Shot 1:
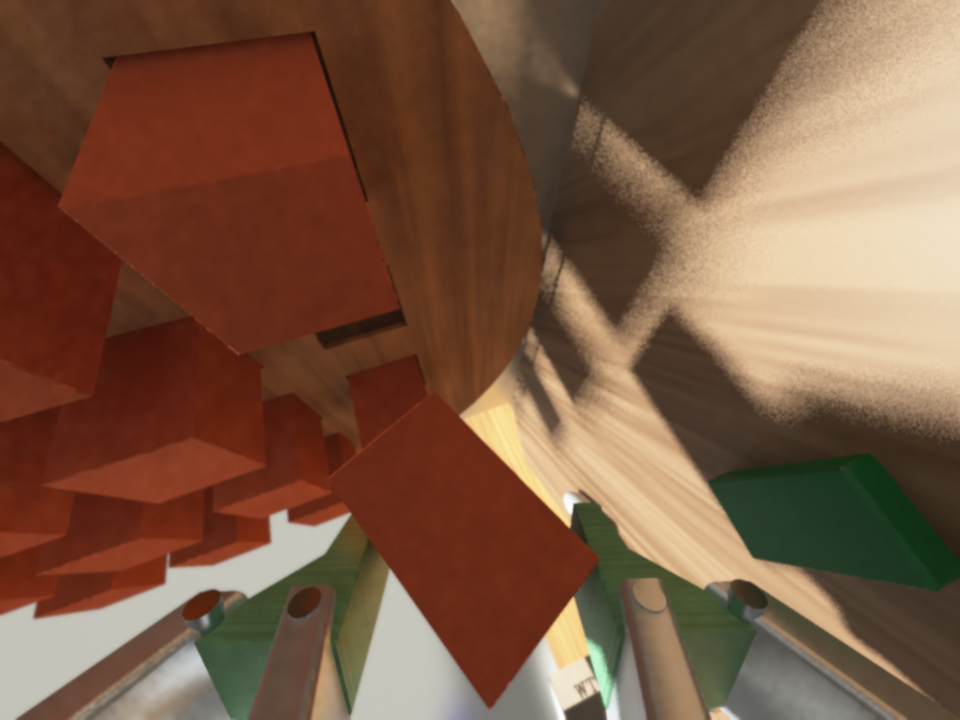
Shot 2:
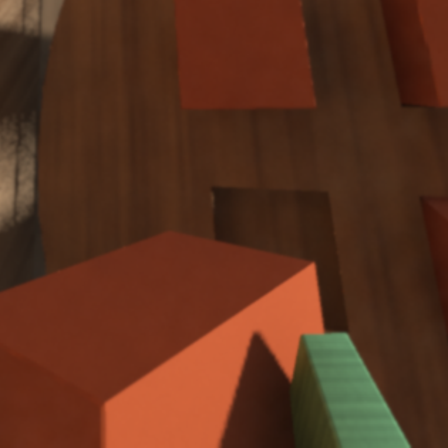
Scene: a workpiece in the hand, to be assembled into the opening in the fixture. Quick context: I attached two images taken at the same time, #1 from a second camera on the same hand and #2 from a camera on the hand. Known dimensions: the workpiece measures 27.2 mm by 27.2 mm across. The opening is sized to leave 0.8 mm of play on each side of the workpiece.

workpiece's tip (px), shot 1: (397, 449)
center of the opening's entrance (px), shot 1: (353, 311)
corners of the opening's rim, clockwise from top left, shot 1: (280, 292), (388, 264), (407, 325), (324, 349)
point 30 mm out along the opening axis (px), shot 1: (373, 395)
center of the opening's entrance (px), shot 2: (274, 254)
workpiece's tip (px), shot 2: (243, 341)
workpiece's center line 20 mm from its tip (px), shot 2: (166, 400)
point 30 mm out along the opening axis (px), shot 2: (266, 301)
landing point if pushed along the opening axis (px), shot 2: (263, 254)
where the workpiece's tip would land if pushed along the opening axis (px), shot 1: (361, 308)
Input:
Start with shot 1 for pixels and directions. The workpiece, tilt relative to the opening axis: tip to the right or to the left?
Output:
left
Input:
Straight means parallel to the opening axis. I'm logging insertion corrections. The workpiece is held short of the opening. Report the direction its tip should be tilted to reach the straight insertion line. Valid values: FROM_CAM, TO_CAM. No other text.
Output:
TO_CAM
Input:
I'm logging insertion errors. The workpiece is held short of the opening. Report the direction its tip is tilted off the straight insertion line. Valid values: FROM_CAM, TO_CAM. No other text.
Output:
FROM_CAM
